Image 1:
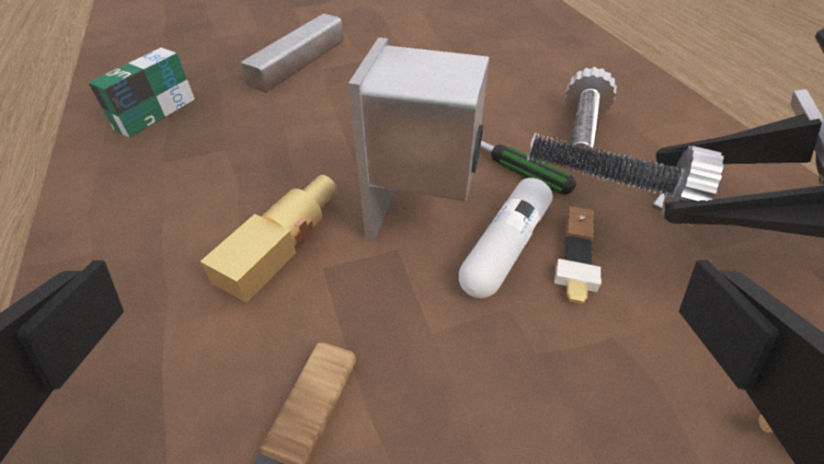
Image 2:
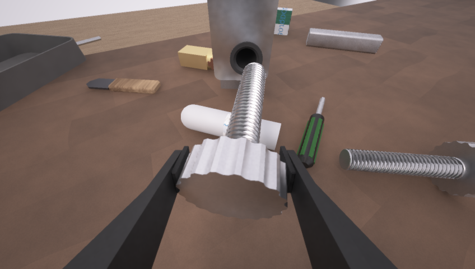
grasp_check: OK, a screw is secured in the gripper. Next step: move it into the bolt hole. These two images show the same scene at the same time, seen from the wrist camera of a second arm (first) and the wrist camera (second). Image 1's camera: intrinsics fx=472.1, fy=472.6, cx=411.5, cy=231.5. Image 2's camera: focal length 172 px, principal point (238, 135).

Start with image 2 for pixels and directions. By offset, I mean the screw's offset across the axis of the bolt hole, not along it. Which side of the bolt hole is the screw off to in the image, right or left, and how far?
Right, 5 mm

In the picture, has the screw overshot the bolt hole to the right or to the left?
It has overshot to the right.

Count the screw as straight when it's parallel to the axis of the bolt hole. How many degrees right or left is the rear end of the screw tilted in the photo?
9° left.

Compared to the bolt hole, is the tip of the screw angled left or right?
Right.

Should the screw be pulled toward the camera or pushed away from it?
pushed
